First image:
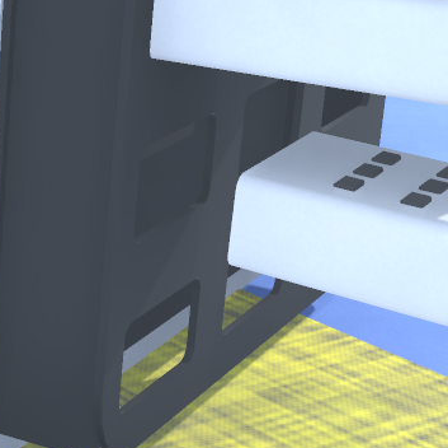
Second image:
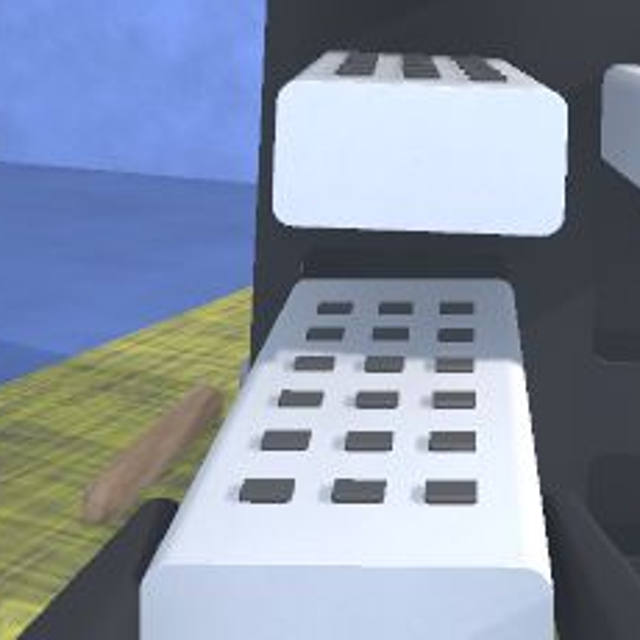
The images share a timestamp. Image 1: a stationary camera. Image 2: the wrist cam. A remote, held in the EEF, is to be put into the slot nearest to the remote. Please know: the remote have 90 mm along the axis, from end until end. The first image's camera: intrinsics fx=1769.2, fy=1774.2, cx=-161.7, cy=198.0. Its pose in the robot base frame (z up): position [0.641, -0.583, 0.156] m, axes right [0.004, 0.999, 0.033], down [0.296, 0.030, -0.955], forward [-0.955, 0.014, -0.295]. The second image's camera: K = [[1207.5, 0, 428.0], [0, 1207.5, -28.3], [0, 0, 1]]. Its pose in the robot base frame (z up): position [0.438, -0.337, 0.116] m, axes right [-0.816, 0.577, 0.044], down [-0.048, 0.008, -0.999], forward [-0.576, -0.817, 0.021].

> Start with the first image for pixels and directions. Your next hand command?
Tilt the remote's tail end 3.1 deg up in the image and 2.5 deg farther from the camera, pivoting on its tip. Twist it 2.9 deg clockwise, as seen from its tail end. Then guide it straight in.
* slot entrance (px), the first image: [176, 176]
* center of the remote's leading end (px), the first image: [273, 196]
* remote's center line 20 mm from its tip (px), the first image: [377, 222]
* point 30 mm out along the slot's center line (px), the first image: [329, 206]
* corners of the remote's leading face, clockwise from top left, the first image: [237, 175], [317, 128], [305, 214], [225, 268]
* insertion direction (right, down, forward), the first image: [-0.83, -0.19, 0.52]
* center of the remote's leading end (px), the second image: [402, 334]
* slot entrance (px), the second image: [404, 303]
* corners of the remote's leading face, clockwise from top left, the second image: [291, 279], [513, 279], [514, 389], [292, 388]
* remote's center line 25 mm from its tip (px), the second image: [393, 390]
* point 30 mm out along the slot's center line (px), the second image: [405, 353]
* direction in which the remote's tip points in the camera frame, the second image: [0.03, -0.02, 1.00]
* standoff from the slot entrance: 19.4 mm
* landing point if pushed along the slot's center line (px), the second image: [402, 303]
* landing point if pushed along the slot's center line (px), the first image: [175, 177]
